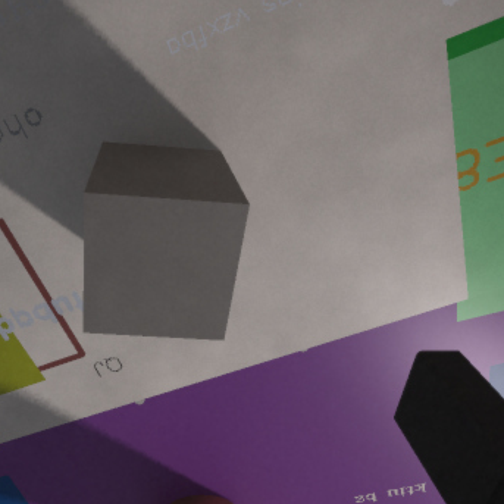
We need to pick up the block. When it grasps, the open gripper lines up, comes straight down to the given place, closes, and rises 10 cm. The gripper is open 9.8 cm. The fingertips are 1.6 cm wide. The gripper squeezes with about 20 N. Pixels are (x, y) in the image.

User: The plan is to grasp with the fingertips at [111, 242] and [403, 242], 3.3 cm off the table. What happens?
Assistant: A finger hits the block on the way in.
